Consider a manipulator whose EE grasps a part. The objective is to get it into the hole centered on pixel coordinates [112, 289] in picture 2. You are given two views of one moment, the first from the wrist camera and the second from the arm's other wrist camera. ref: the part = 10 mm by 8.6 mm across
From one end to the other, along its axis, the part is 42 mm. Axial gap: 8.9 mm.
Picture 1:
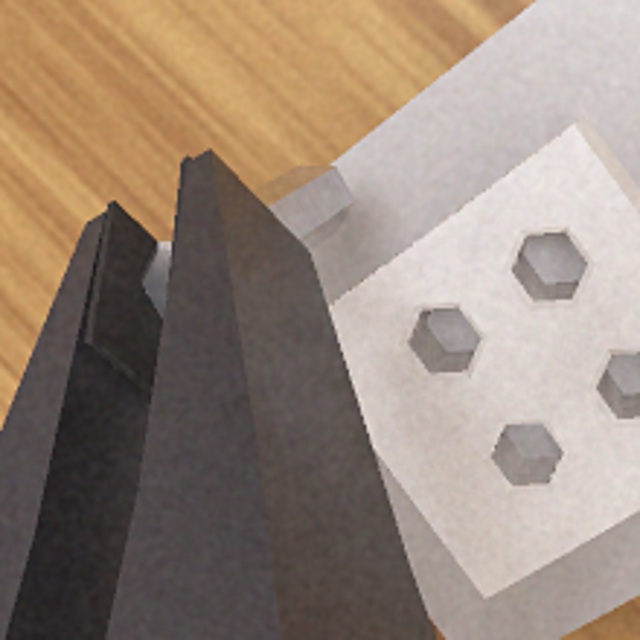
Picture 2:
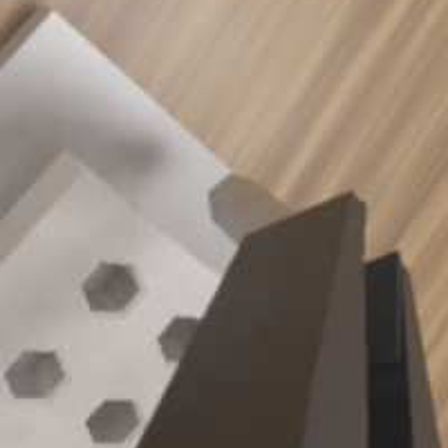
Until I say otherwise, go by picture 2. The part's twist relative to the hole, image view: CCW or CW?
CW

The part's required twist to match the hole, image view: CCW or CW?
CCW

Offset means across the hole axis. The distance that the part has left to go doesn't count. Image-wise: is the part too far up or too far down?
Too far up

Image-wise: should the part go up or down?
Down

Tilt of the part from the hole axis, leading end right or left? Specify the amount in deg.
3° right
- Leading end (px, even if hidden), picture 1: [320, 197]
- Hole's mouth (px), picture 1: [442, 342]
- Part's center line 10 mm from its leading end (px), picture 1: [293, 214]
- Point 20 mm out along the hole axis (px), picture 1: [406, 386]
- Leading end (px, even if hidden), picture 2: [232, 199]
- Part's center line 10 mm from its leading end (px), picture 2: [252, 217]
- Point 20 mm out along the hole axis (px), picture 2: [145, 336]
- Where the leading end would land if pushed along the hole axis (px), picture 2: [214, 184]
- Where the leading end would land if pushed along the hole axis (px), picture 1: [340, 187]

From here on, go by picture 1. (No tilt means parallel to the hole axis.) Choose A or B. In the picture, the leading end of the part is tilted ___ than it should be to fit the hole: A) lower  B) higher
B

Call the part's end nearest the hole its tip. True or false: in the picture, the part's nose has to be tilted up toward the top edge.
False
